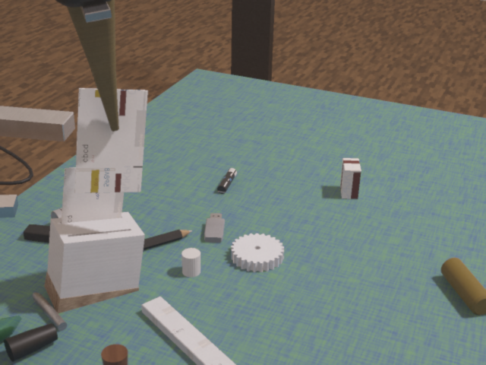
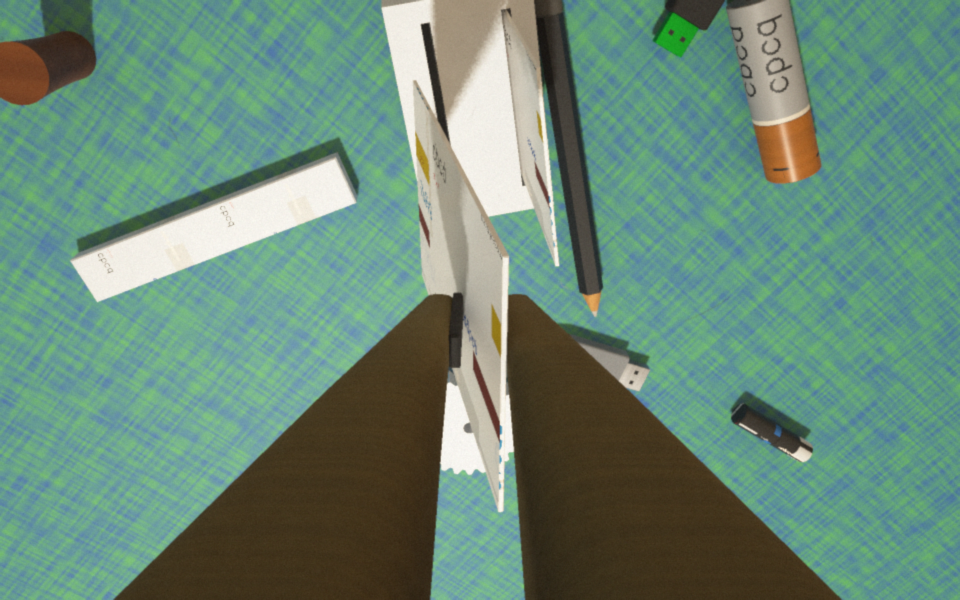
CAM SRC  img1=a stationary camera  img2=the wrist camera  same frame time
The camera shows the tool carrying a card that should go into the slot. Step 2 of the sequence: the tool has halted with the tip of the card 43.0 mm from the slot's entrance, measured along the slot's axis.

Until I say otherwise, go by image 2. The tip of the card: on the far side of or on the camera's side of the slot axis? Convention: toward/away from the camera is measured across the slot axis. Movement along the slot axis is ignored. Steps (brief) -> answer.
Image 2: tip at [419, 184], slot at [441, 116]
Image 1: tip at [108, 192], slot at [100, 232]
Let g be the gap along the axis, d the offset away from image 2's camera, and s the offset to the right in image 2
s ≈ -8.9 mm
In image 2 it looks 15.5 mm out along the axis: 0.36 g + 0.93 d + 0.05 s = 15.5
In image 1 it looks 33.3 mm out along the axis: 0.87 g + 0.16 d + 0.47 s = 33.3
Solving: g = 43.0 mm, d = 0.5 mm
So: far side

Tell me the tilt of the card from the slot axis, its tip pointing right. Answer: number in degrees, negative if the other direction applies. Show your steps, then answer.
Tip at [419, 184]
50 mm back along its center line: [458, 285]
If it were straight, that would be at [430, 291]
The difference has a component of 28.6 px right
At about 4.95 px/mm, that's 28.6 / 4.95 = 5.8 mm
Its rear end leans asin(5.8 / 50) = 7° that way, so its tip points left
So: -7

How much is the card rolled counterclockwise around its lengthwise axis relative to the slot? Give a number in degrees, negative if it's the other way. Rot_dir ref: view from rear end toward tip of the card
-8
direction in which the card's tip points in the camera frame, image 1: [-0.11, 0.94, 0.32]
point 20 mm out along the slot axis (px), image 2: [446, 142]
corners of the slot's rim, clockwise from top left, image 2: [420, 23], [429, 22], [460, 197], [451, 199]
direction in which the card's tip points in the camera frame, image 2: [-0.22, -0.53, 0.82]
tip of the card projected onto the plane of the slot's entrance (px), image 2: [412, 123]
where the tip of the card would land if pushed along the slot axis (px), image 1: [103, 237]

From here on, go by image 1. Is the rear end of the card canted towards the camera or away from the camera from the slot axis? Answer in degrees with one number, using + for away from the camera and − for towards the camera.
6

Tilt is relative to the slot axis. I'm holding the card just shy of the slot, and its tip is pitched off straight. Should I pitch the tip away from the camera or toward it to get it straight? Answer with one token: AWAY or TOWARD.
AWAY
